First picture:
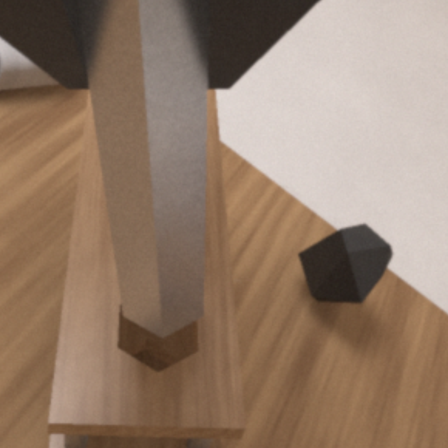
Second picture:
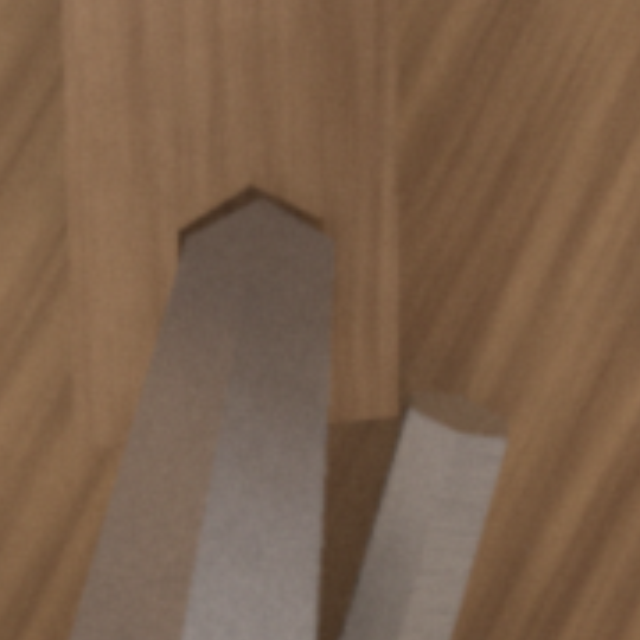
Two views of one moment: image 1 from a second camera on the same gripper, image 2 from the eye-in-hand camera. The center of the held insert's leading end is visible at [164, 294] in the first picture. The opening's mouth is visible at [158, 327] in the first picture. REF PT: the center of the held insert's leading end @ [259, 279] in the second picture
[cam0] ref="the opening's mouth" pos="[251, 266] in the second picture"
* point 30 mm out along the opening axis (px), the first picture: [178, 244]
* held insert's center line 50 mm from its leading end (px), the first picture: [153, 128]
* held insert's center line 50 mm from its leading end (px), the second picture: [215, 553]
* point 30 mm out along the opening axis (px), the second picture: [279, 384]
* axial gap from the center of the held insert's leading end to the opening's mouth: 9.3 mm
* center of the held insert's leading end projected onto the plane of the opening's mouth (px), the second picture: [252, 248]
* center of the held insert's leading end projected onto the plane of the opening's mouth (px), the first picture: [158, 318]
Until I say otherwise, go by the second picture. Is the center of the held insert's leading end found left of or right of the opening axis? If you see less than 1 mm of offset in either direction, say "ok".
ok
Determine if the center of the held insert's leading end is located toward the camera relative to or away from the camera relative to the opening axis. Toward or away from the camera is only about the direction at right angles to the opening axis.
toward
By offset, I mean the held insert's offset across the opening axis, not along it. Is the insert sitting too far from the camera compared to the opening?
No
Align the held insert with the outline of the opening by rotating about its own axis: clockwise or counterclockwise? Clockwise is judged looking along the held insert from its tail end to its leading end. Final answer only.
counterclockwise
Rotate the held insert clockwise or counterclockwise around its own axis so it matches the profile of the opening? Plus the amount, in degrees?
counterclockwise, 2°
